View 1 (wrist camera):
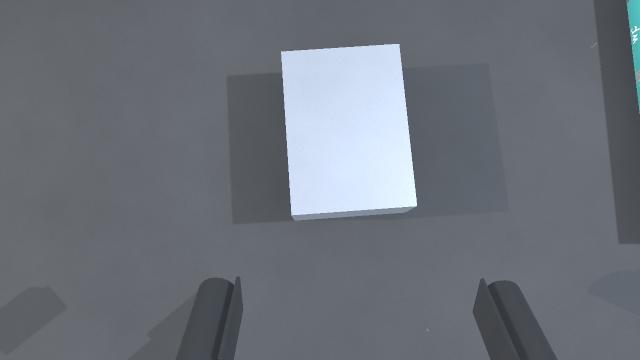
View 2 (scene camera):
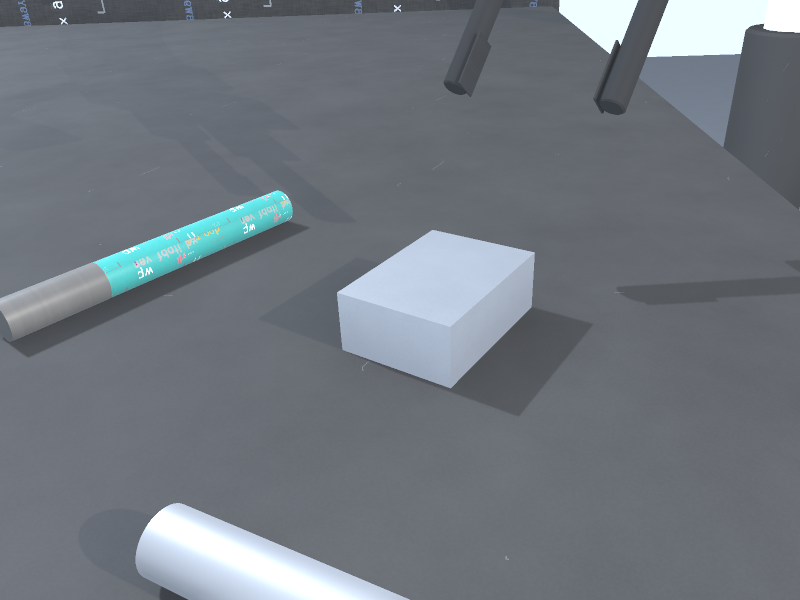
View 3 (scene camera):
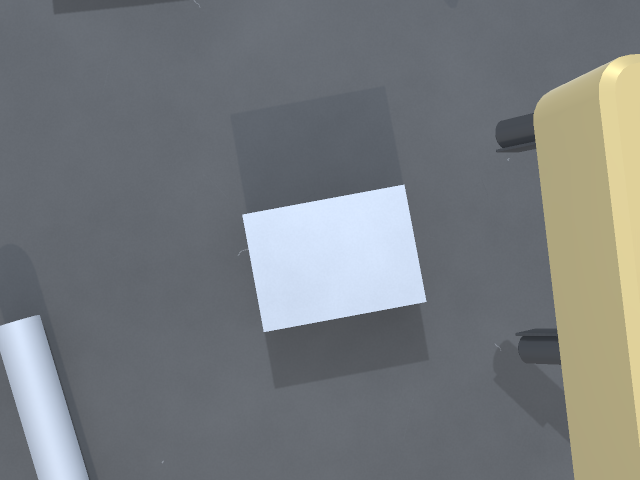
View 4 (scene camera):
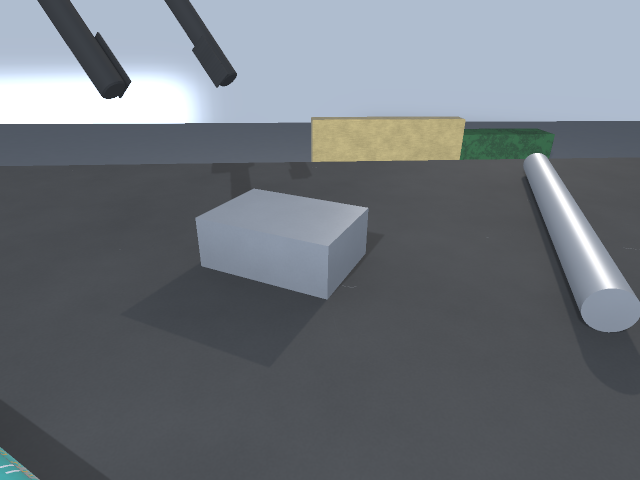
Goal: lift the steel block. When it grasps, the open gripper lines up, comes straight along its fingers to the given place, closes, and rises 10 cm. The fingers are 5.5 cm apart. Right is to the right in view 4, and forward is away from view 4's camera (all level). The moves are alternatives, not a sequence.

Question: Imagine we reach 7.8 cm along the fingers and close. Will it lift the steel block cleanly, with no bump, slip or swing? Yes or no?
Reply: Yes

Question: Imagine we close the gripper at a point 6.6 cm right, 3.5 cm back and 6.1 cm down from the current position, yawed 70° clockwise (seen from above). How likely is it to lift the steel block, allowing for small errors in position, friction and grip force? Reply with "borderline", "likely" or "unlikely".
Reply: unlikely

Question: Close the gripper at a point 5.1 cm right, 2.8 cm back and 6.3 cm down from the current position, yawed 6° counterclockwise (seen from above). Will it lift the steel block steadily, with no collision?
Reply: Yes.

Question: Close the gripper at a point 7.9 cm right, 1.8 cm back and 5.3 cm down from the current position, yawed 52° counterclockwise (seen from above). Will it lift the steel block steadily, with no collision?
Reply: No.

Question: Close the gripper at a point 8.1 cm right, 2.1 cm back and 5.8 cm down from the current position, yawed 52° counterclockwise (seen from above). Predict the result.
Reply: It slips out of the fingers as they lift.

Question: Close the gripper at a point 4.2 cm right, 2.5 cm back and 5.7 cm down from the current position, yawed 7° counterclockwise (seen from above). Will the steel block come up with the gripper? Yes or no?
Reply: Yes
